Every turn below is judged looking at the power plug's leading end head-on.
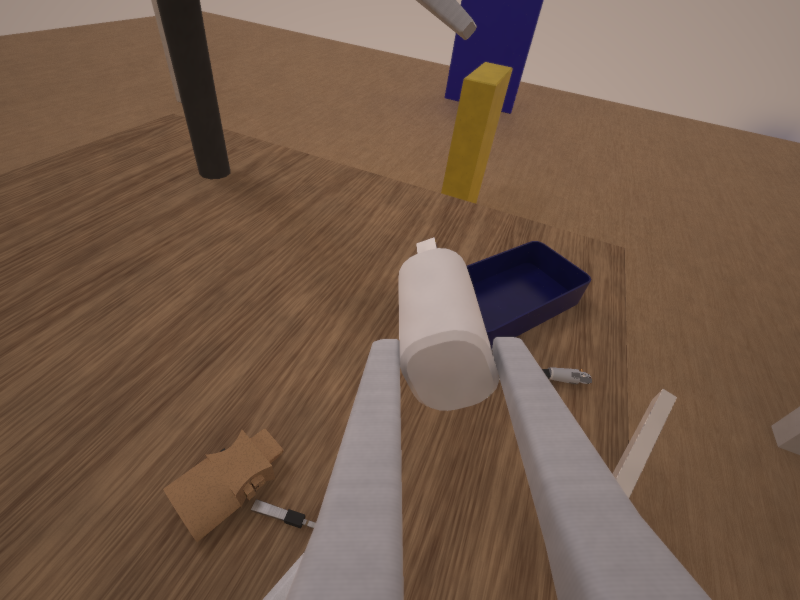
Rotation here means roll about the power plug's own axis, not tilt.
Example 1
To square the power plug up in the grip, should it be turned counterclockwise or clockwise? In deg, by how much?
Counterclockwise, 20°
